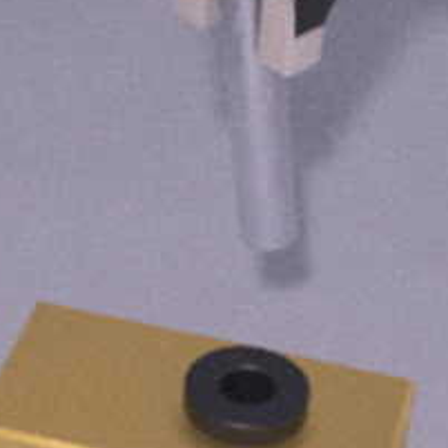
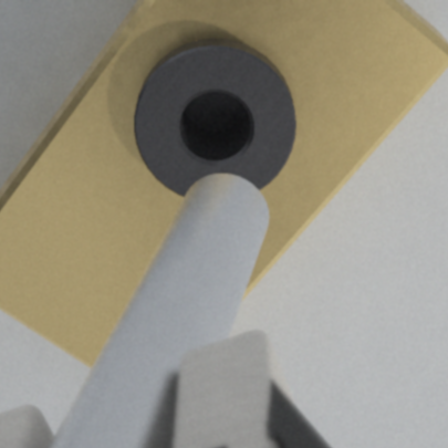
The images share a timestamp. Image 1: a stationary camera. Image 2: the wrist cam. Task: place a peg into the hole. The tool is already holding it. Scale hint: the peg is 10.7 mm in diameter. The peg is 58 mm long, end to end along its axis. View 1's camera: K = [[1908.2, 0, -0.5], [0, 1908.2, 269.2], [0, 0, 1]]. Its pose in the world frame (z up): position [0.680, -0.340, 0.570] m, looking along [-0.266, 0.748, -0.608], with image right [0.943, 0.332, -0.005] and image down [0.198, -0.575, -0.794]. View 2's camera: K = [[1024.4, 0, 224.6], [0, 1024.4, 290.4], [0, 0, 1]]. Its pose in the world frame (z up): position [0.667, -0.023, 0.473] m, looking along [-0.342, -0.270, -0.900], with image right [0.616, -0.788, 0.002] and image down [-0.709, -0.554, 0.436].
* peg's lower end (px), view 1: (268, 236)
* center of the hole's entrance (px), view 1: (247, 384)
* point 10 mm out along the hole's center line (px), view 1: (251, 346)
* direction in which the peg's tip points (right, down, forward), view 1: [0.14, 0.87, 0.47]
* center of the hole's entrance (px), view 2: (215, 128)
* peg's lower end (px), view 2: (225, 214)
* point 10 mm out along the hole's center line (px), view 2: (214, 148)
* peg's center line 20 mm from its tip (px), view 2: (189, 296)
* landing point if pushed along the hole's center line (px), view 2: (225, 124)
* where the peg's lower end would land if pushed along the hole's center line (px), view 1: (253, 388)
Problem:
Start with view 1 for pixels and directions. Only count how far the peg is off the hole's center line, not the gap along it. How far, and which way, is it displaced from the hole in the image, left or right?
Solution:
1.3 mm right
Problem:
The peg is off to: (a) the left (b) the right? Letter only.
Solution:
b
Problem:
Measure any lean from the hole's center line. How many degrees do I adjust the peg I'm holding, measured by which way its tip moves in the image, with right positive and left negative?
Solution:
-9°
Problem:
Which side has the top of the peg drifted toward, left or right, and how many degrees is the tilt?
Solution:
Left, 9°
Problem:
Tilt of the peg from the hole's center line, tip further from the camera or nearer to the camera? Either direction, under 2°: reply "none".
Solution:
nearer
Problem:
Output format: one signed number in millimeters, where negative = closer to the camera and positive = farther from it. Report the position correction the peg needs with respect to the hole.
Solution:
1.1
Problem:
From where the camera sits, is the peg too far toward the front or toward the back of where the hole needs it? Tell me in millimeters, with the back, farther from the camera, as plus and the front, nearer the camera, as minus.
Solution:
-1.1 mm
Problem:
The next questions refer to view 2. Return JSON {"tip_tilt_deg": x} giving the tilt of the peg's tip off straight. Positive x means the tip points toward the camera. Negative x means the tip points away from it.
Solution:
{"tip_tilt_deg": 4}
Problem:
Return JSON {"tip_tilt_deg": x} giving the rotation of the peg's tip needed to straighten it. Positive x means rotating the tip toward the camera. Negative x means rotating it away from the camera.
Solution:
{"tip_tilt_deg": -4}
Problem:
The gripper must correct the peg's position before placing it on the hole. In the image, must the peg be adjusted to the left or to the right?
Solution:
To the left
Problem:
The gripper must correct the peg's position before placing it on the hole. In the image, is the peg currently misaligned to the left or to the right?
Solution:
To the right
